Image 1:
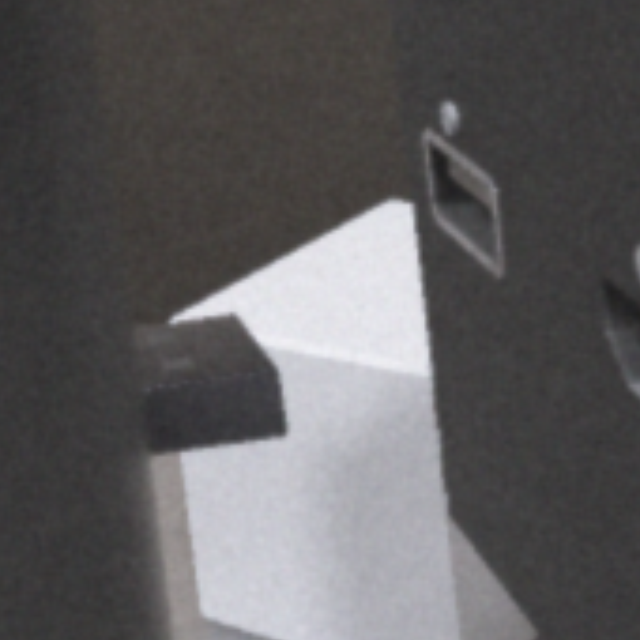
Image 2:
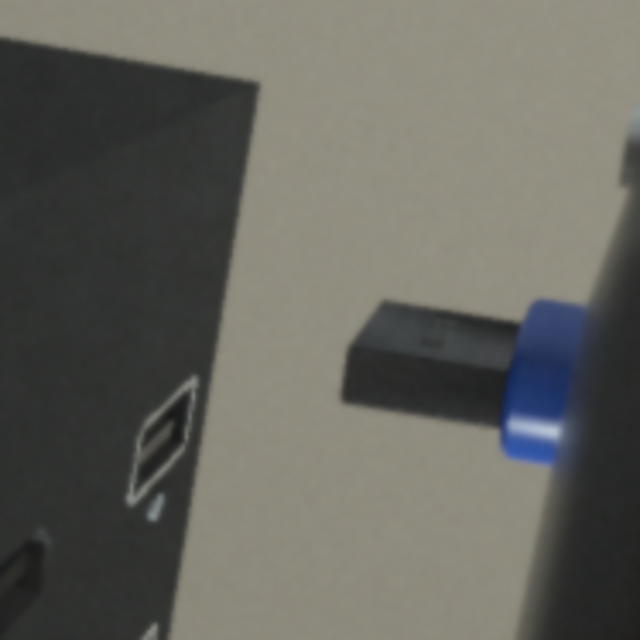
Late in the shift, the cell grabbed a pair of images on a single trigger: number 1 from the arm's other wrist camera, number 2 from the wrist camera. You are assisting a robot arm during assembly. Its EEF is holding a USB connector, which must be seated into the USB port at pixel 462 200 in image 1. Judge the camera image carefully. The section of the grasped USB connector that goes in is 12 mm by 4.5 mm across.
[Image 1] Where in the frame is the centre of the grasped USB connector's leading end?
x=262, y=371

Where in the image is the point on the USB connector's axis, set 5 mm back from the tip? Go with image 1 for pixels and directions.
x=184, y=383

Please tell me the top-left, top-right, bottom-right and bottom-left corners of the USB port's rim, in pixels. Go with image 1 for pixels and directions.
x=426, y=136, x=491, y=188, x=500, y=269, x=435, y=210

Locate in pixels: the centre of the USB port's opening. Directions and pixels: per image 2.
x=164, y=437

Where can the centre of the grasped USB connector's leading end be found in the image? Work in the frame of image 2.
x=360, y=349

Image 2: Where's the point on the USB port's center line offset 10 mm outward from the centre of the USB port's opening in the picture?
x=292, y=461

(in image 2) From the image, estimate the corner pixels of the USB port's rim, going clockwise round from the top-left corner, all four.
x=142, y=431, x=194, y=381, x=184, y=443, x=130, y=499

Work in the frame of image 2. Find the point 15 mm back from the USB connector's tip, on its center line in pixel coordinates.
x=555, y=381

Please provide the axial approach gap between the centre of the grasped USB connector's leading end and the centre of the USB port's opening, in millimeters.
13.8 mm

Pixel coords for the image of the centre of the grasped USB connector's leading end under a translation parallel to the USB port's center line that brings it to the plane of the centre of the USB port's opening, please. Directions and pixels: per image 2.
x=183, y=317

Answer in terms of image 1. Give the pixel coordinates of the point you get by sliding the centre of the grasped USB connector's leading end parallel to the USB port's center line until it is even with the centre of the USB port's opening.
x=479, y=344

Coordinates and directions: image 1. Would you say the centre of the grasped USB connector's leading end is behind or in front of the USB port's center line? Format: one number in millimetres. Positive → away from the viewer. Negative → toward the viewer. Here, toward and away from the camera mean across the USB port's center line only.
3.1

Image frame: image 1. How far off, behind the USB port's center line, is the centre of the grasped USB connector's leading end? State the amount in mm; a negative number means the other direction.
3.1
